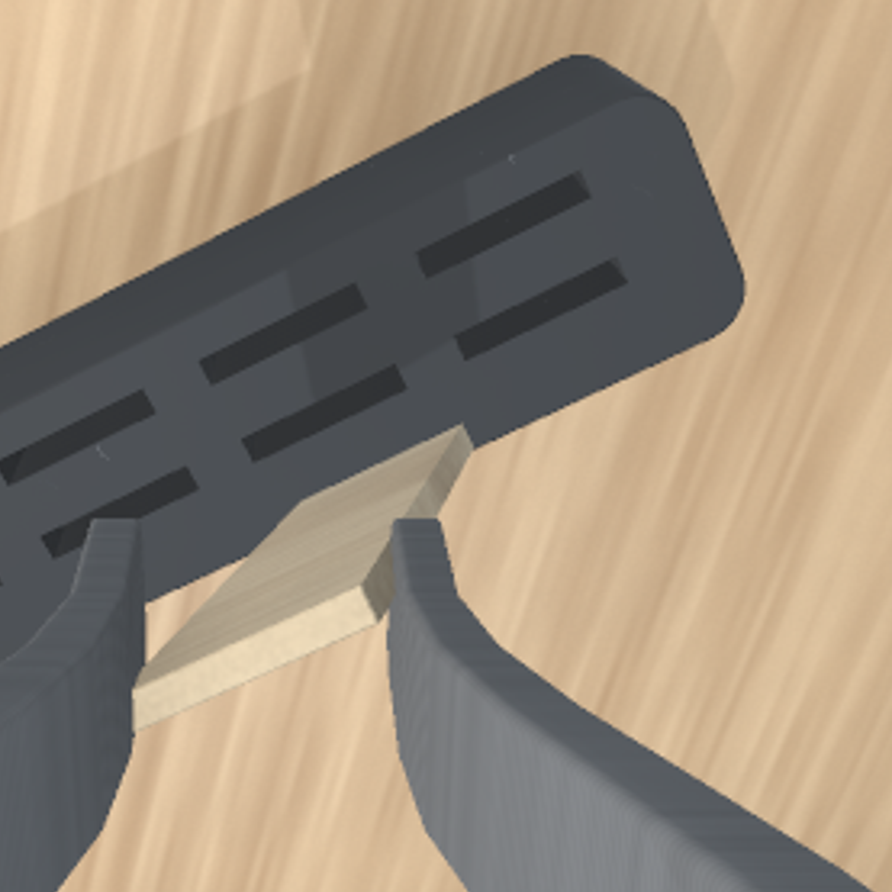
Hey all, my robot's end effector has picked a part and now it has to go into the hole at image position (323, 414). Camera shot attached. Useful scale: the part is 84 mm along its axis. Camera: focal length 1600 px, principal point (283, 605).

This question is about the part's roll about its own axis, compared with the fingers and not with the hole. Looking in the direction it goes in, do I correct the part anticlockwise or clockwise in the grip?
clockwise
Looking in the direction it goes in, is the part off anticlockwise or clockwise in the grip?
anticlockwise
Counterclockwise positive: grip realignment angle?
-27.8°
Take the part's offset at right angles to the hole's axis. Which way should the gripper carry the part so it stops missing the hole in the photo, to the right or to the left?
It should carry it to the left.
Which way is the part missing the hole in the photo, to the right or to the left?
It's missing it to the right.
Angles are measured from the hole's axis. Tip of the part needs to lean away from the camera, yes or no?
No
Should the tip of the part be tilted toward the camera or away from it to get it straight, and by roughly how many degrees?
Toward the camera, 10.7°
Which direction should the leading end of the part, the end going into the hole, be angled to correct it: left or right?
left
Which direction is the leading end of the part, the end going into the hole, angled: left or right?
right
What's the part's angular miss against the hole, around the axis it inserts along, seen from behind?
1.9 degrees counterclockwise
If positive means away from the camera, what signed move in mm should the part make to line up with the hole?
-2 mm
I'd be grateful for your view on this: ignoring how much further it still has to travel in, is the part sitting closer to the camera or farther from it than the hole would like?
farther
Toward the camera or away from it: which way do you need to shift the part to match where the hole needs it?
Toward
